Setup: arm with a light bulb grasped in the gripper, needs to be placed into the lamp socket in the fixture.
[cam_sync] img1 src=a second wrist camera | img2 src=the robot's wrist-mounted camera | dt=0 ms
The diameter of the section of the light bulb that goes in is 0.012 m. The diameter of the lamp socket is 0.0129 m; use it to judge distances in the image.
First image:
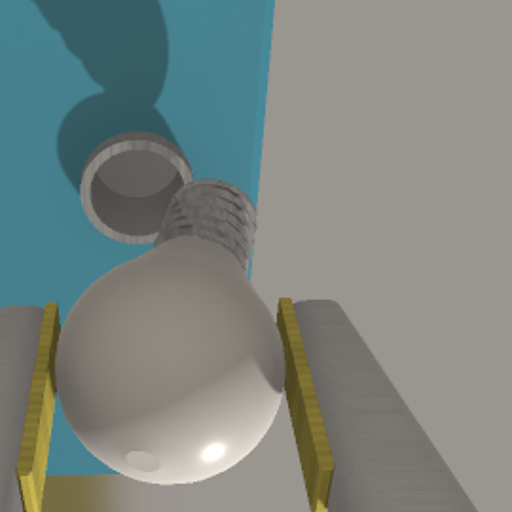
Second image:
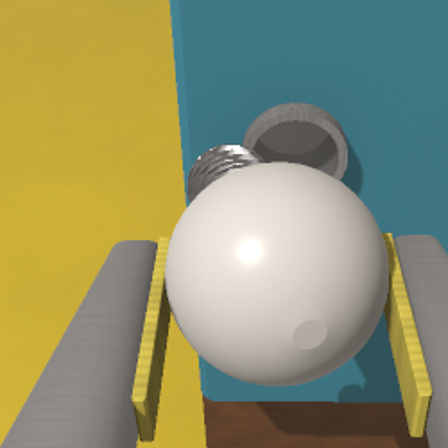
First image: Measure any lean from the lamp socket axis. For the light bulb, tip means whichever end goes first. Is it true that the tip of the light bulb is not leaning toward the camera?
No
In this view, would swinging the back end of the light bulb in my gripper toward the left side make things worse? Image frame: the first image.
Yes
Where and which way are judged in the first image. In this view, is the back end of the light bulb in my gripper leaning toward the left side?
Yes
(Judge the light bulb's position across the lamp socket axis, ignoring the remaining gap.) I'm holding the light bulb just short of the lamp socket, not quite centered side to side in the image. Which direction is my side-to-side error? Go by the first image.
Rightward.
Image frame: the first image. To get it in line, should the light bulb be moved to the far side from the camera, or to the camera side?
To the camera side, 1.1 mm.
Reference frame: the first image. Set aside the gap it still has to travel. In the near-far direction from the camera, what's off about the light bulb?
It's too far from the camera.
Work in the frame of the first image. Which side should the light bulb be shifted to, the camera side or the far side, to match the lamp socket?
The camera side, 1.1 mm.
